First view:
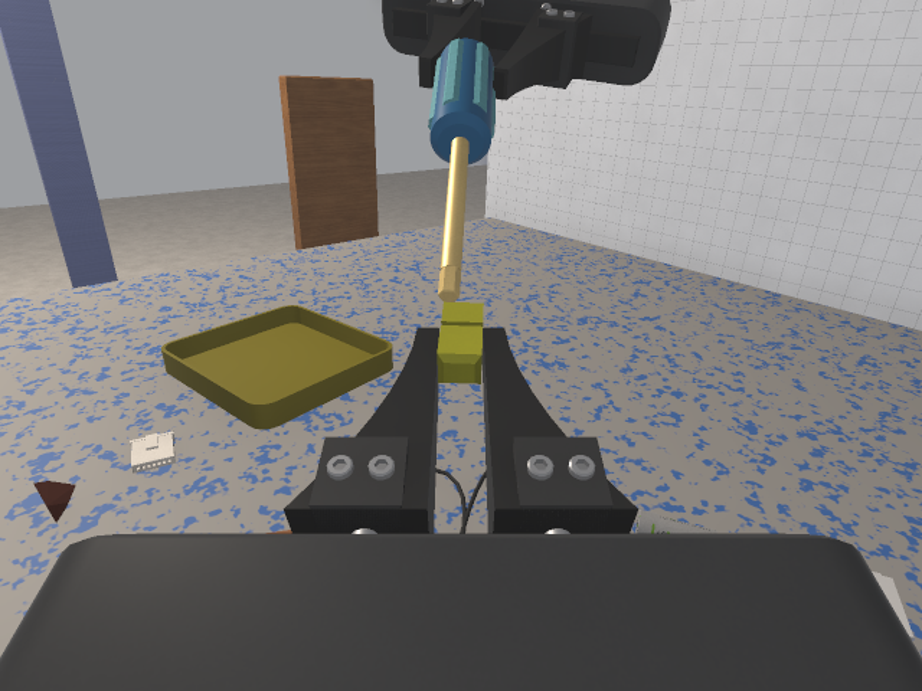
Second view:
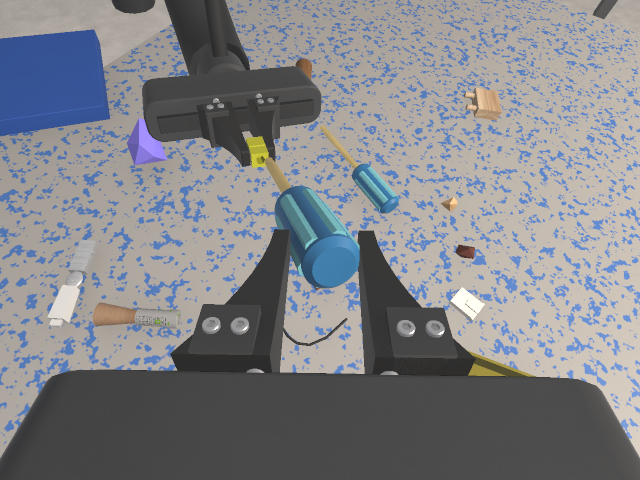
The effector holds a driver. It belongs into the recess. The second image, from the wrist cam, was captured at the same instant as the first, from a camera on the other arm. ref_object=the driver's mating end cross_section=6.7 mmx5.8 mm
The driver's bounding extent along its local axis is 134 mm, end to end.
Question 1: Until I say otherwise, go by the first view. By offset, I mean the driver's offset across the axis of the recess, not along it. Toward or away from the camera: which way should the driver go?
Away from the camera
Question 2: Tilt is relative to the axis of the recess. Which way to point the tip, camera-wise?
Toward the camera.
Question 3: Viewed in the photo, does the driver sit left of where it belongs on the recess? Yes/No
Yes
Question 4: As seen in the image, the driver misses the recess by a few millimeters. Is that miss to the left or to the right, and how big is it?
To the left, 5 mm
